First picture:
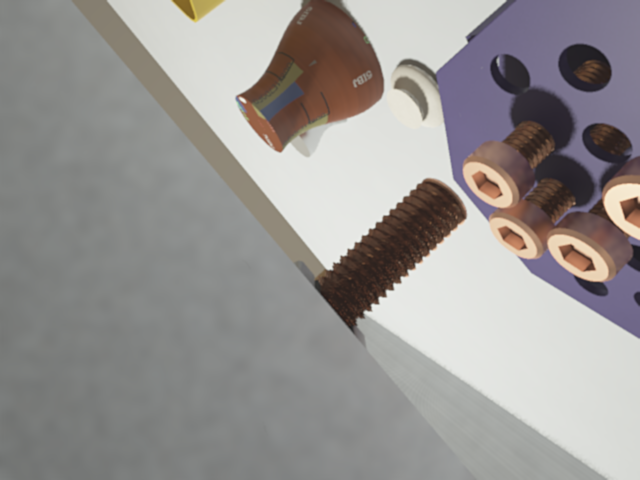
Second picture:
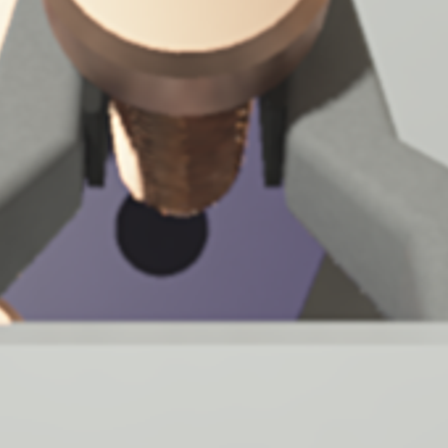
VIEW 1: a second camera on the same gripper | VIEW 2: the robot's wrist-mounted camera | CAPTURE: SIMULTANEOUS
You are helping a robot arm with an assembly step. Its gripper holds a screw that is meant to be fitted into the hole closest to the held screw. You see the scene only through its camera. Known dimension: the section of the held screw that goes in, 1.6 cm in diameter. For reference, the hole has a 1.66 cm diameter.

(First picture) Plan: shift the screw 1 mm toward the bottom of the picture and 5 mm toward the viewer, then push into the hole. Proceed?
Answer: No. That move goes the wrong way. Shift the screw 1 mm toward the bottom of the picture and 5 mm away from the viewer. Then push it straight in.
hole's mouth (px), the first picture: (583, 68)
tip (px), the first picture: (445, 199)
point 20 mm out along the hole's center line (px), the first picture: (540, 110)
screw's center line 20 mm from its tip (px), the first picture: (391, 249)
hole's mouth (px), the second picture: (161, 227)
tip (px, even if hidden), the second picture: (181, 152)
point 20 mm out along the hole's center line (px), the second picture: (160, 199)
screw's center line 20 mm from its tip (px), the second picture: (182, 103)
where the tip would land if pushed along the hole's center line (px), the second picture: (180, 251)
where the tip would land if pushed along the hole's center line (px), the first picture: (593, 56)
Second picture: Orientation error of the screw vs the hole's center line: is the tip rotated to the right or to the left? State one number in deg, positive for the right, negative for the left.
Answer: 0
